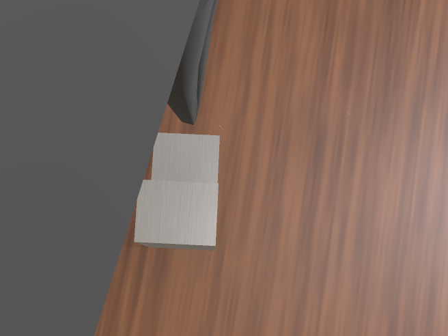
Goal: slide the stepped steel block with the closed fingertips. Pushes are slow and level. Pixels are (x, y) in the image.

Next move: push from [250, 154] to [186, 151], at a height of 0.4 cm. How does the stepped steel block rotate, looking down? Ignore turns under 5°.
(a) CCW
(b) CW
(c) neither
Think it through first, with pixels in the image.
In the image, it goes mostly left.
The center of mass is at [181, 207]. Projected to the push's height, it's at [183, 212].
The push's line passes above the center of mass.
Pushing left, above the center of mass, turns it counterclockwise.
Answer: a
